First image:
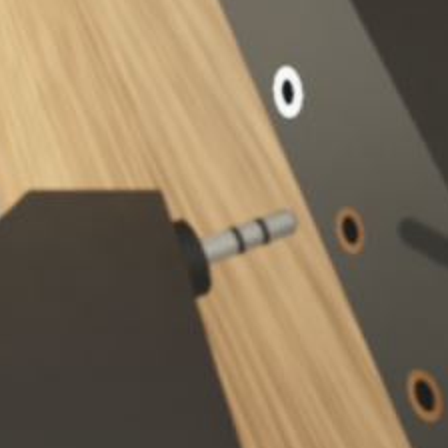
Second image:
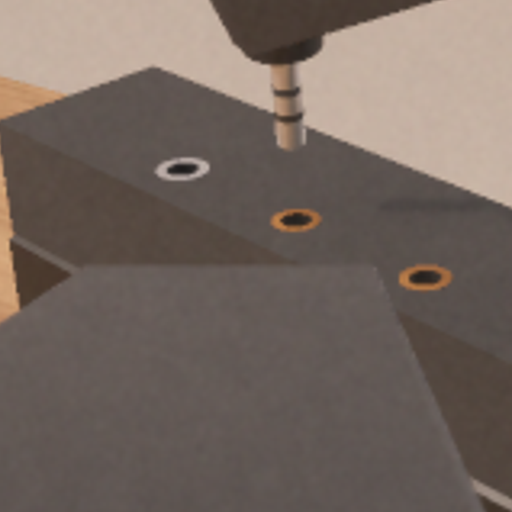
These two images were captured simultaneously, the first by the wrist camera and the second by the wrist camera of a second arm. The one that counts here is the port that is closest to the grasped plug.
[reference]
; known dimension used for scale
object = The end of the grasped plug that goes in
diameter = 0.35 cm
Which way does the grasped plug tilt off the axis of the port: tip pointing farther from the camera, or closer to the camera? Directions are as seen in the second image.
Farther

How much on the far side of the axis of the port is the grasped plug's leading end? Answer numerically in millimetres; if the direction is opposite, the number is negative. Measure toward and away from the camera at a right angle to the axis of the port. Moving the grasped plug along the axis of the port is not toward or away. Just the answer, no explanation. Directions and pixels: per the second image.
2.8

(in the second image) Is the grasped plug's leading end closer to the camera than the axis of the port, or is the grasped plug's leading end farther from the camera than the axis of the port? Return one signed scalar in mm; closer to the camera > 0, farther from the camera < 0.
-2.8

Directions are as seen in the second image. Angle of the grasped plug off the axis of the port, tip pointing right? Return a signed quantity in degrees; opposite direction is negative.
1
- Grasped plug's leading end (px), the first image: (291, 220)
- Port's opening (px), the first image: (350, 230)
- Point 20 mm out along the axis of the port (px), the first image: (212, 256)
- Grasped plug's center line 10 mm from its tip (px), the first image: (221, 245)
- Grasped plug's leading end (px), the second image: (291, 144)
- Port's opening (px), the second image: (296, 220)
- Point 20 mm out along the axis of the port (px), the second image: (285, 65)
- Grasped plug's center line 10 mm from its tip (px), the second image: (285, 73)
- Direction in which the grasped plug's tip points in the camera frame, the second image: [0.04, 0.78, 0.62]
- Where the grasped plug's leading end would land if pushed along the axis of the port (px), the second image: (296, 210)
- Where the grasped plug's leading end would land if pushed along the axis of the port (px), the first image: (349, 209)

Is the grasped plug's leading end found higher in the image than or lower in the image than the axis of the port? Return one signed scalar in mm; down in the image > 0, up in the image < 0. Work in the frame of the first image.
-2.6
